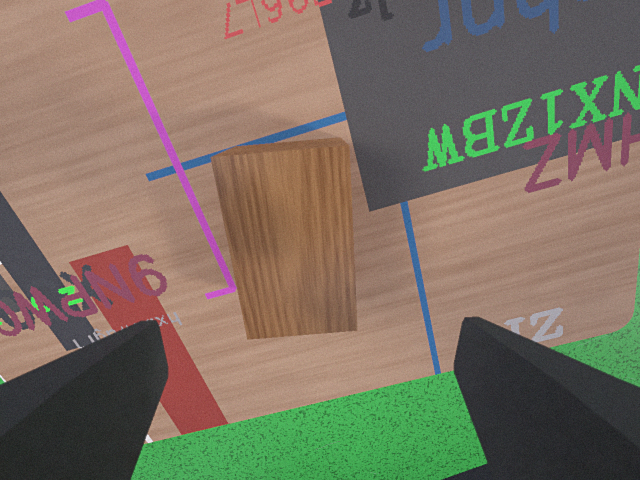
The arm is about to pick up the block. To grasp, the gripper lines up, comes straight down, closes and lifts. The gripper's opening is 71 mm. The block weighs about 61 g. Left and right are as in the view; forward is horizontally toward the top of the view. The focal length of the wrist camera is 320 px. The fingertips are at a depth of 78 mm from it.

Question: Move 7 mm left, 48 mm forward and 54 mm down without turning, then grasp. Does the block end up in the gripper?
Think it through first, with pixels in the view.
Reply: Open fingertips: (186, 126) and (394, 127)
Their height above the table: 20 mm
Way in: clear.
The fingers overlap it by 14 mm from their tips.
Width at the pads: 43 mm
Once gripped, the pads press on it head-on.
Weight: about 61 g
Center of mass: (294, 236), 35 mm horizontally from the middle of where it's gripped
The pads can hold that.
Answer: Yes.

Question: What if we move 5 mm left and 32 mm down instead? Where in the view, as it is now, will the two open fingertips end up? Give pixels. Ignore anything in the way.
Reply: (189, 282) and (403, 280)

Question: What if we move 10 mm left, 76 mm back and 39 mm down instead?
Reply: (210, 425) and (371, 422)

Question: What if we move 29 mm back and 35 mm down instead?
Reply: (217, 345) and (406, 343)

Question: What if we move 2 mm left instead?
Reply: (155, 347) and (448, 343)

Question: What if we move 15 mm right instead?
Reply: (227, 346) and (517, 342)

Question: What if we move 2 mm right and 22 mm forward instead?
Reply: (155, 265) and (482, 263)

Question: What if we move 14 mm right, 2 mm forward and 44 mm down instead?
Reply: (253, 258) and (445, 257)

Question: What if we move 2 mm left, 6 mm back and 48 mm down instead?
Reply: (215, 274) and (399, 273)
